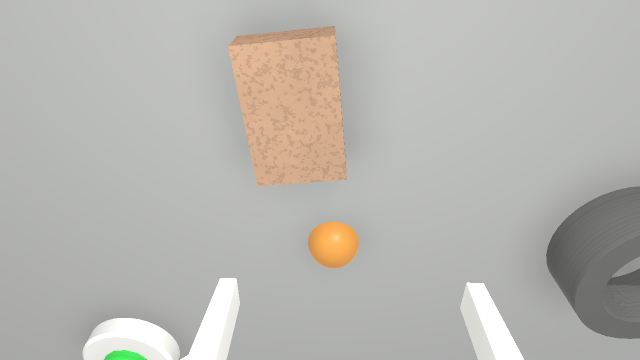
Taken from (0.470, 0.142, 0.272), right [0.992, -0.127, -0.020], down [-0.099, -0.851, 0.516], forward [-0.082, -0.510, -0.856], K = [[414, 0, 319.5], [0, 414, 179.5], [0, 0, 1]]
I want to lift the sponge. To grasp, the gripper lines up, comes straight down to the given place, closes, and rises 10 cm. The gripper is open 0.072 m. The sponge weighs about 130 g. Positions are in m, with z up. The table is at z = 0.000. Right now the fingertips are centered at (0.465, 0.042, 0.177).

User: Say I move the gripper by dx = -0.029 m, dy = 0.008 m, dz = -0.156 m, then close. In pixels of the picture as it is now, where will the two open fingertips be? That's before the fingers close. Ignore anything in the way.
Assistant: (236, 103) and (349, 105)

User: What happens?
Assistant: It's held firmly, and lifts cleanly.

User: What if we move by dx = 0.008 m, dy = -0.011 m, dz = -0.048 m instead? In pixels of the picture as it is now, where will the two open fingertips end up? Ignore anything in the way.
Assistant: (282, 226) and (449, 228)

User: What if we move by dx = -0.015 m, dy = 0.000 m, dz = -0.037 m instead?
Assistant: (220, 225) and (399, 227)

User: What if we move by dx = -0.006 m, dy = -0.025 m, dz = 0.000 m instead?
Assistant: (239, 343) and (443, 347)

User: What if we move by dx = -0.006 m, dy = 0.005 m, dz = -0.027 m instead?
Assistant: (234, 229) and (428, 232)

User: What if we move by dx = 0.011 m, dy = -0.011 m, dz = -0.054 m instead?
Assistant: (291, 217) and (453, 220)

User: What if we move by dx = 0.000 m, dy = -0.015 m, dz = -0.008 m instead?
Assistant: (251, 305) and (455, 309)

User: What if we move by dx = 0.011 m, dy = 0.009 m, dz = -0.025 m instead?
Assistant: (276, 221) and (477, 224)
